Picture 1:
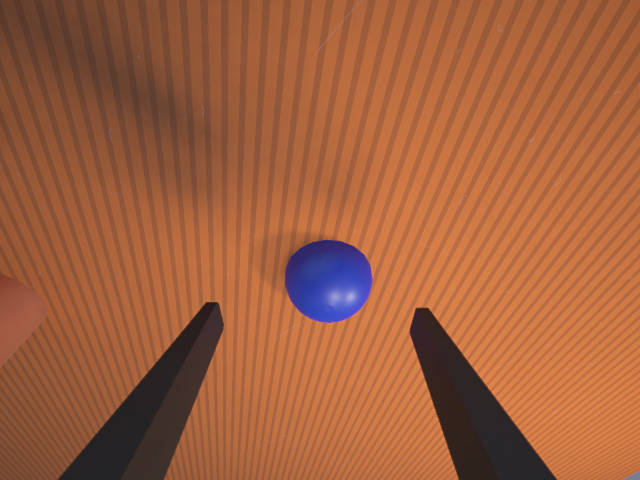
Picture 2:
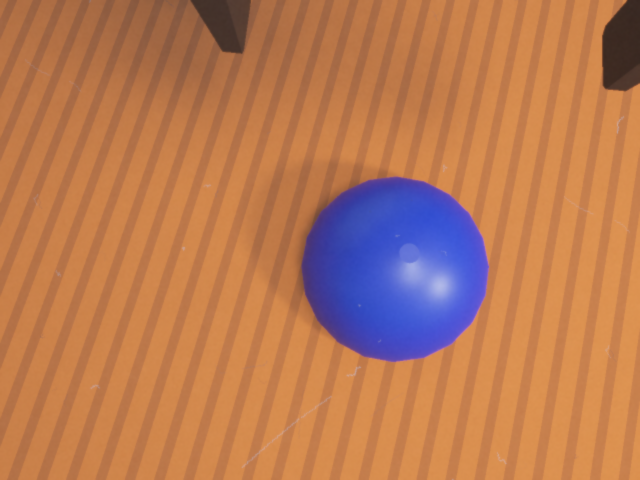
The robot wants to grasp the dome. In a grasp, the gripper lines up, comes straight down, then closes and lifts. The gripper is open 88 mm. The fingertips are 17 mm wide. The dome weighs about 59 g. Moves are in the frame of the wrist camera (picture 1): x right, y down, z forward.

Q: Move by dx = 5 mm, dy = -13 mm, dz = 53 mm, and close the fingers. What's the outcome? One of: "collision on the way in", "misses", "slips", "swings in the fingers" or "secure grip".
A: misses

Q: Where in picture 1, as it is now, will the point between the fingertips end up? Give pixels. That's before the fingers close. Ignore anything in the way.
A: [325, 273]

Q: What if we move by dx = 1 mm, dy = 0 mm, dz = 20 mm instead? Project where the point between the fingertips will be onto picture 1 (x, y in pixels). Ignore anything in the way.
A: [318, 305]
